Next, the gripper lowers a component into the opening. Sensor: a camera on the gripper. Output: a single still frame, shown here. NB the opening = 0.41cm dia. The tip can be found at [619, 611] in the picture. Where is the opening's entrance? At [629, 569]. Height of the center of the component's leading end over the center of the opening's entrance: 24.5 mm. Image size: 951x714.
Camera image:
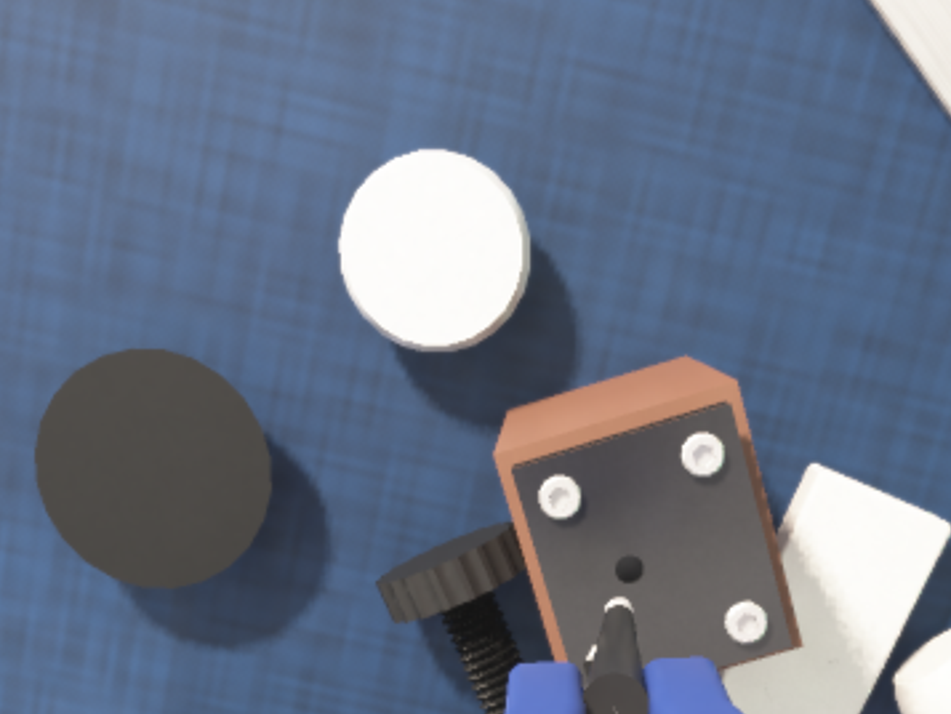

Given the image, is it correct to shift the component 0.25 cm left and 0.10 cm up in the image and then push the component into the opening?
No. That move goes the wrong way. Tilt the component's rear end 3.0° right, pivoting on its tip. Move the component 0.25 cm right and 0.10 cm up in the image. Then guide it straight in.

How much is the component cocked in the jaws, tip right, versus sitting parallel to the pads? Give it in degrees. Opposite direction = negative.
3.0
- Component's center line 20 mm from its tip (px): [617, 647]
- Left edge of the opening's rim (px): [615, 569]
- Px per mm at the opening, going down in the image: 7.0
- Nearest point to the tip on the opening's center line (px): [639, 603]
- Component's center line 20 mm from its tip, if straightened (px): [626, 646]
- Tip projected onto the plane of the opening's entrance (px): [611, 576]
